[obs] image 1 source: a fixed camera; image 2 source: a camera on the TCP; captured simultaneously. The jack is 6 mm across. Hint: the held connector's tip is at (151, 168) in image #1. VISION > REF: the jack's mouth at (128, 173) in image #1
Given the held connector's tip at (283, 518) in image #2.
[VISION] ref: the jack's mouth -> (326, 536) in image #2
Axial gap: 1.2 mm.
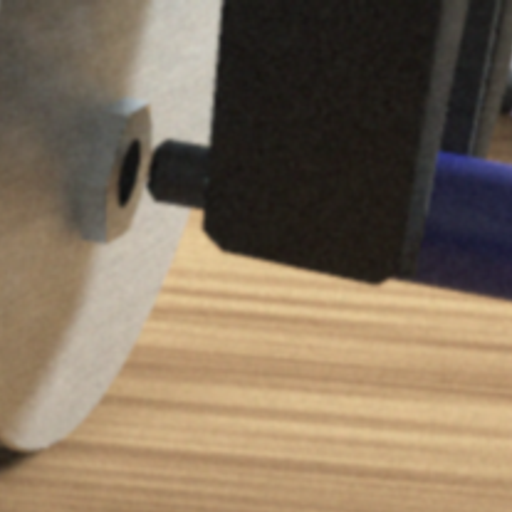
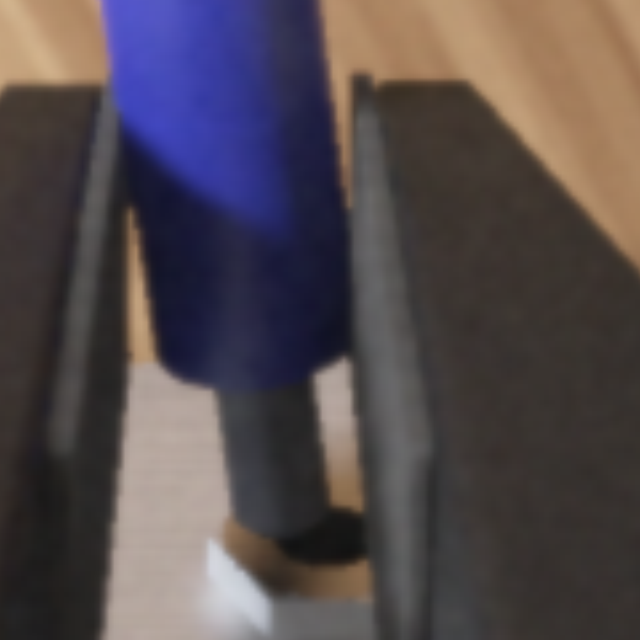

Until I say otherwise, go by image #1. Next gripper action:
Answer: Tilt the held connector's back end 7° toward the viewer, pivoting on its tip. Shift the held connector 0.8 mm toward the bottom of the picture and 2.3 mm toward the viewer. Then slide it straight in.
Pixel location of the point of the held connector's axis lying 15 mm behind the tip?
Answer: (326, 200)
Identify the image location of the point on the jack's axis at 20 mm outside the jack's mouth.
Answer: (357, 221)
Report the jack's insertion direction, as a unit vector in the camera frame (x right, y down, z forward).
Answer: [-0.90, -0.24, 0.37]
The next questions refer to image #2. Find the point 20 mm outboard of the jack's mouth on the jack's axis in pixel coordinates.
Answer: (329, 198)
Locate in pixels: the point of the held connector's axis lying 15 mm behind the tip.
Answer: (248, 267)
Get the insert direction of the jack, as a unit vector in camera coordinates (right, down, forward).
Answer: [0.00, 0.97, 0.24]
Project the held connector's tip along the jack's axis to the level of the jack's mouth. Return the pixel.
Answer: (282, 538)
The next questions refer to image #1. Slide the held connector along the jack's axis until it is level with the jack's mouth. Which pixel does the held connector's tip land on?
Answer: (137, 165)
